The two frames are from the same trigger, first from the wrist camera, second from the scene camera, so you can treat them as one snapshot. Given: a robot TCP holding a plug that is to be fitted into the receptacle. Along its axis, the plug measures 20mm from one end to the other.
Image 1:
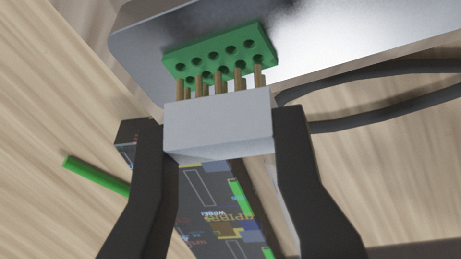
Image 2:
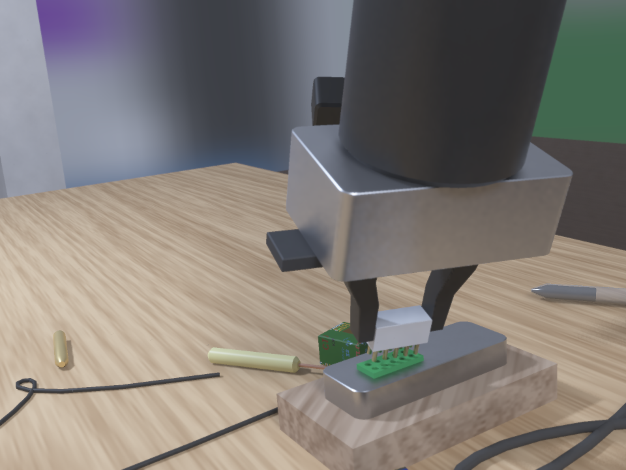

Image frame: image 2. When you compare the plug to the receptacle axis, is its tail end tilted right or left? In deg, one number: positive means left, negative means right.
-10
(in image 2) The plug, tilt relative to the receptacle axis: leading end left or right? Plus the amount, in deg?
10° left
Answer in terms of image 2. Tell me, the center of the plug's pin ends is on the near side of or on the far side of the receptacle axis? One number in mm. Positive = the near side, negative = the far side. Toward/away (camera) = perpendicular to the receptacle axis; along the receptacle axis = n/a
1.3
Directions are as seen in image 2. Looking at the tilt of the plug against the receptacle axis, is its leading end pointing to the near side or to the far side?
far side
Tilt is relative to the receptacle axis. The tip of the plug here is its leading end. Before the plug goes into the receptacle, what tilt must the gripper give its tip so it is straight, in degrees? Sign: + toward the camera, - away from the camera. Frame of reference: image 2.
+15°
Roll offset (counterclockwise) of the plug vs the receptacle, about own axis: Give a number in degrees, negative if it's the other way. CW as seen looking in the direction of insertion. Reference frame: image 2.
-12
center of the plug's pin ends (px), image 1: [220, 77]
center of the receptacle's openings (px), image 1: [218, 63]
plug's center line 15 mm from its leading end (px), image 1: [222, 131]
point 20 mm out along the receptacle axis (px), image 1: [208, 121]
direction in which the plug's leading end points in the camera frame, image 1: [-0.04, -0.91, 0.40]
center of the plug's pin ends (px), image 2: [392, 353]
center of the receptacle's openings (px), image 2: [390, 359]
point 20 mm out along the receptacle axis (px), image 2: [387, 317]
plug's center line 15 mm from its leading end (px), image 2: [397, 326]
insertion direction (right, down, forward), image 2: [0.07, 0.97, 0.25]
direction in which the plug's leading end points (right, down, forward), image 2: [-0.09, 0.86, 0.50]
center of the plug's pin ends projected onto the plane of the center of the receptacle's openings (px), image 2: [392, 360]
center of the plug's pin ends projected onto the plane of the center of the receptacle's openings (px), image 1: [222, 68]
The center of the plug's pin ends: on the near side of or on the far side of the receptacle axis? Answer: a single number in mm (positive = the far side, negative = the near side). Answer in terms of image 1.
1.4
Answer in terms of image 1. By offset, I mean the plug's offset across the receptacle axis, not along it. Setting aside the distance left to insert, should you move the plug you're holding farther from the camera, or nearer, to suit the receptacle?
Nearer
